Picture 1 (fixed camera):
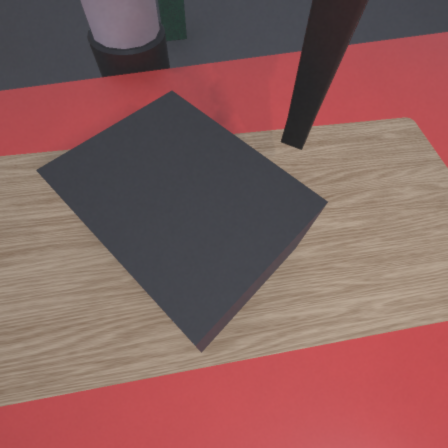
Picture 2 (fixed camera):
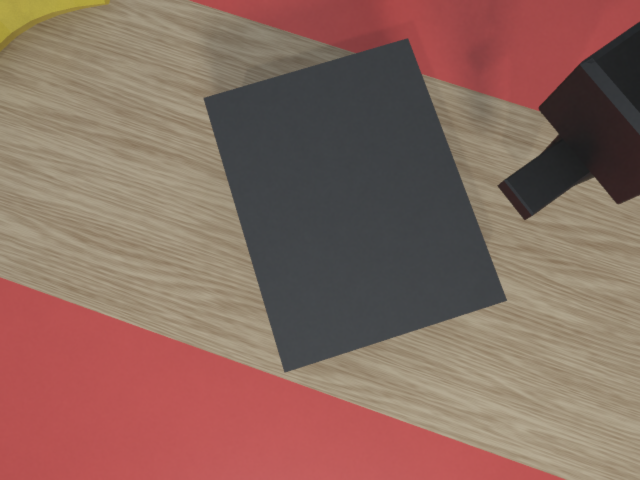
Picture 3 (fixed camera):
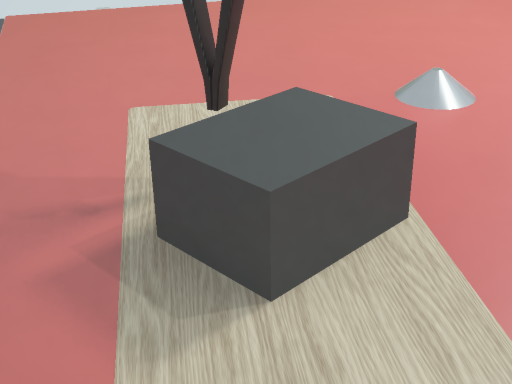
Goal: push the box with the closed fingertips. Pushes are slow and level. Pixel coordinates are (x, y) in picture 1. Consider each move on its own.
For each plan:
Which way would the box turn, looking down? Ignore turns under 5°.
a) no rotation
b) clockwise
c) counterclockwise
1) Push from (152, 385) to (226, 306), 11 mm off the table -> c
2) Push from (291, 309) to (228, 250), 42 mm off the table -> a
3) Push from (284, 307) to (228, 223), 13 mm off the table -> c
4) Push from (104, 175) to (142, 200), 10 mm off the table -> a
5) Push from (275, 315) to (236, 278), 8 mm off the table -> a
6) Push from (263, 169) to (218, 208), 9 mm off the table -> a
